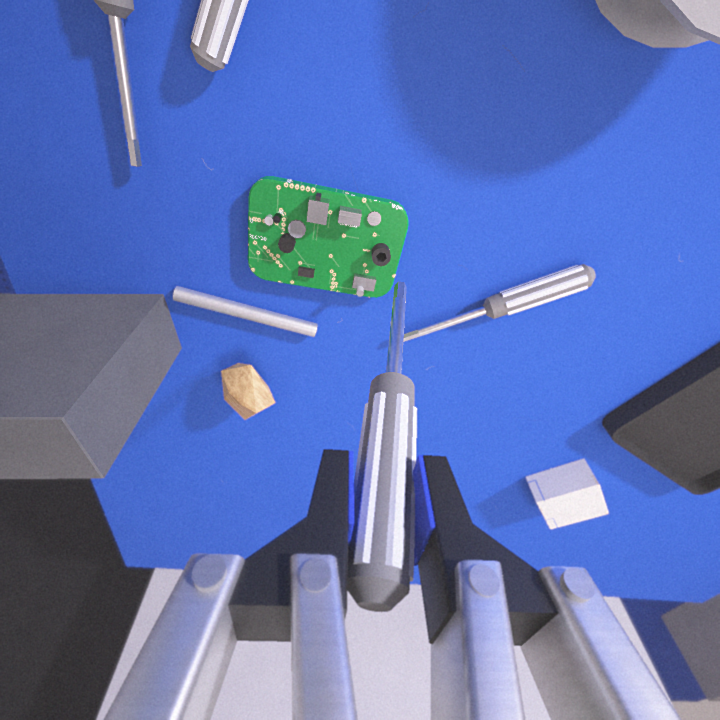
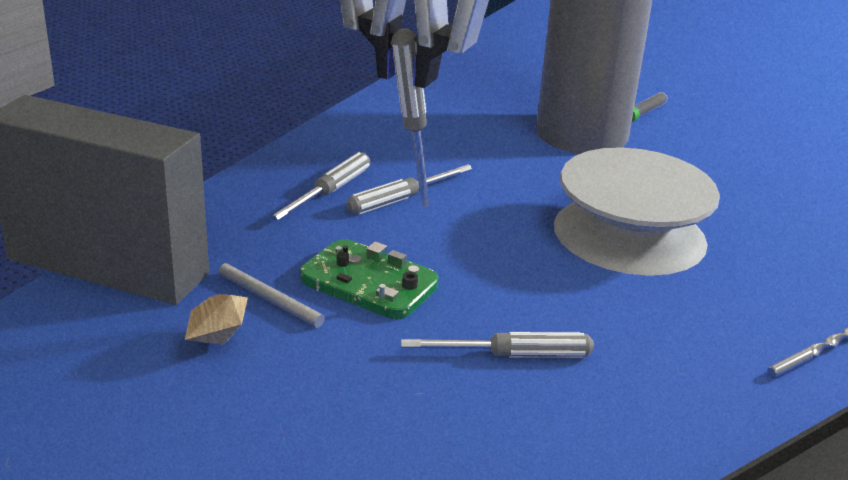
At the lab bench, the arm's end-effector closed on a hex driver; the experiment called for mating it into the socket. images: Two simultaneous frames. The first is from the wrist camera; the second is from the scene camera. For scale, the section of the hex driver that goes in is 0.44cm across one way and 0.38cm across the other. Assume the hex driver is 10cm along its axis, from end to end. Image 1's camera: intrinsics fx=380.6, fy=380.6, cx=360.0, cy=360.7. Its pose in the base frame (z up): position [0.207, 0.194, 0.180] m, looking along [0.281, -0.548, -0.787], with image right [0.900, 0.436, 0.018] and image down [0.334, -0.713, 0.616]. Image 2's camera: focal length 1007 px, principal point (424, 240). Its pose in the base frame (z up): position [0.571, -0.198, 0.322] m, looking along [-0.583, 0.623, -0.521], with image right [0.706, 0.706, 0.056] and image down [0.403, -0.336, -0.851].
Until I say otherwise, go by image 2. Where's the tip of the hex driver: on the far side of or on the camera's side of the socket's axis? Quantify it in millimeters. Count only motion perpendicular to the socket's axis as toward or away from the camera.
Far side, 5 mm
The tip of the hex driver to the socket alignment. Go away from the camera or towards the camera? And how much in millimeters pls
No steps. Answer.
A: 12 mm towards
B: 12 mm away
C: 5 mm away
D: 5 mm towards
D
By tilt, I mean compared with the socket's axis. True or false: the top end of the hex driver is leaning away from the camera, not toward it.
False
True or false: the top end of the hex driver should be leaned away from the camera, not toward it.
True
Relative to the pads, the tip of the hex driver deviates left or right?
Right
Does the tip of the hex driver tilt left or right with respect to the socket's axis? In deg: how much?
Right, 9°
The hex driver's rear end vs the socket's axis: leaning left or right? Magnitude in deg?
Left, 9°
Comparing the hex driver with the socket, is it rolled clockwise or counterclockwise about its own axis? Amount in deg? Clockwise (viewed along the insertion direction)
Counterclockwise, 4°
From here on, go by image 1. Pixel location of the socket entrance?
(381, 257)
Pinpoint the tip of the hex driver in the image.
(400, 286)
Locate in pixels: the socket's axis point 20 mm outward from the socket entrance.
(384, 276)
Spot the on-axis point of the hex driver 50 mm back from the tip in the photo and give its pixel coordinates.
(392, 389)
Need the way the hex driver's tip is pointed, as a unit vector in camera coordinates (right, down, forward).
[0.12, -0.69, 0.71]
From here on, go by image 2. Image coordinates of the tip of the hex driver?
(425, 205)
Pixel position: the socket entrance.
(410, 276)
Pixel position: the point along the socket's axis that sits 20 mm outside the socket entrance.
(412, 245)
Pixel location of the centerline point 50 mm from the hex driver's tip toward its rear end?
(415, 123)
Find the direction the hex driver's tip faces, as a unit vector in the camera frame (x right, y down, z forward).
[0.11, 0.82, 0.56]
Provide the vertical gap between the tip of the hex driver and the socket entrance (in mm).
42 mm
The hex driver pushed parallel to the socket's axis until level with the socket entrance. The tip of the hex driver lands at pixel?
(421, 271)
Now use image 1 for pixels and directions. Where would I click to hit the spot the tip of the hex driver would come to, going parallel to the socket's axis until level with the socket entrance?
(391, 242)
